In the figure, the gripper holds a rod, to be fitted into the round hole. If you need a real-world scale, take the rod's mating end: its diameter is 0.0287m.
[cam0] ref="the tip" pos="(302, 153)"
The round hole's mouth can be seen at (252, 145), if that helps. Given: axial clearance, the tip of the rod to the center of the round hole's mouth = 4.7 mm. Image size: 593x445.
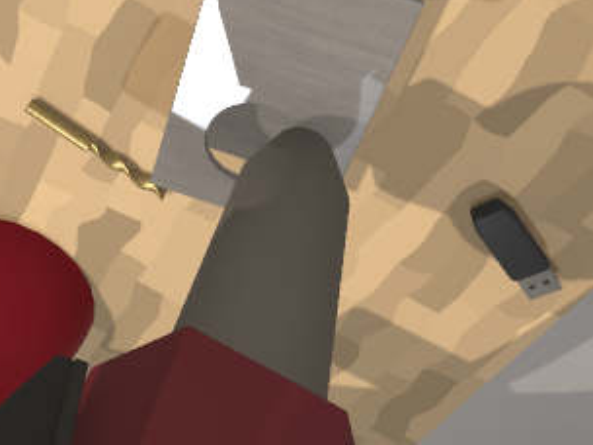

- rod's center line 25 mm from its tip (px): (285, 218)
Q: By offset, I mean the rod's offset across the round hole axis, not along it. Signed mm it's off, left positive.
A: -15 mm
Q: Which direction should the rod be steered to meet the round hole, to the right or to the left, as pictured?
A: It should be steered to the left.
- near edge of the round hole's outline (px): (253, 102)
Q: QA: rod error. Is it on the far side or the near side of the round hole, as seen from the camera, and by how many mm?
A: Near side, 2 mm
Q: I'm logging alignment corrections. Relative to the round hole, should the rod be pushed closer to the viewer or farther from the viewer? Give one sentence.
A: It should be pushed farther from the viewer.
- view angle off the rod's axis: 38.2°
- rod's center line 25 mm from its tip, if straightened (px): (305, 221)
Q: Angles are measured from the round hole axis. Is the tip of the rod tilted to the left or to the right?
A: The tip is tilted to the right.
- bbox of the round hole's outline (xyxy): [205, 102, 302, 184]
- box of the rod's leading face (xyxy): [273, 127, 334, 179]
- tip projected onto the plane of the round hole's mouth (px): (302, 143)
